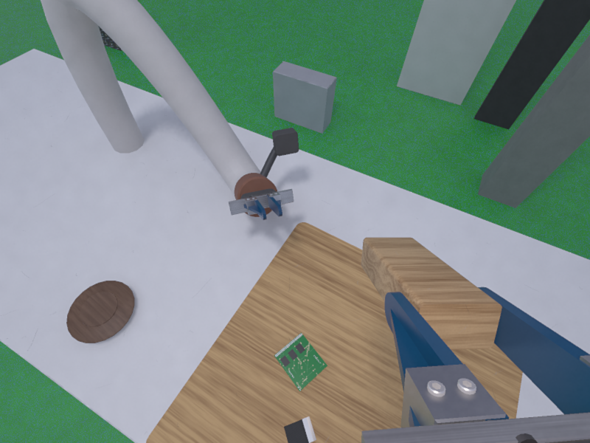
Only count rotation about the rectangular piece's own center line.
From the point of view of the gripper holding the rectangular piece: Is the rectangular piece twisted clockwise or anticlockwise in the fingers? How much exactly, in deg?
3 degrees clockwise

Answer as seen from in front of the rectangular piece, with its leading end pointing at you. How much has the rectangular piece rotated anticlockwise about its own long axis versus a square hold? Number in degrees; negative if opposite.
3
